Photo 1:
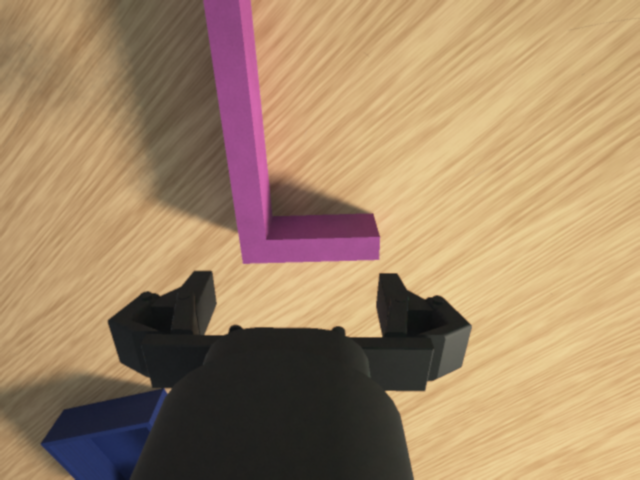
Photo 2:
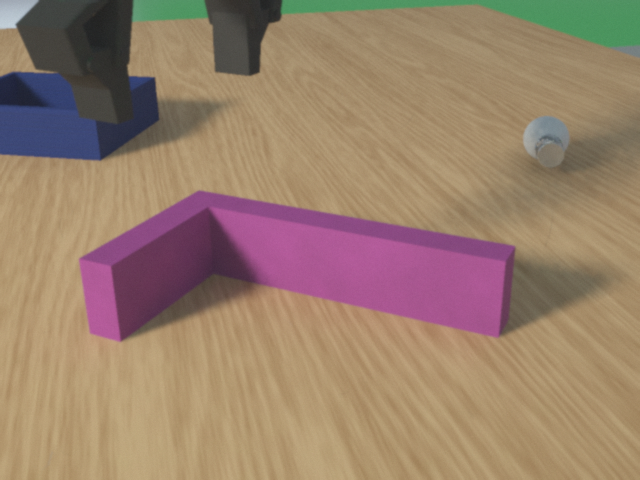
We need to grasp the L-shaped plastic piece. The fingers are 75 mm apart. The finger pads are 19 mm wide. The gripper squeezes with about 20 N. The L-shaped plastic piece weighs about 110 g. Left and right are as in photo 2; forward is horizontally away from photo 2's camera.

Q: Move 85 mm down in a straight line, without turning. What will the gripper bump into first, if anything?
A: The L-shaped plastic piece
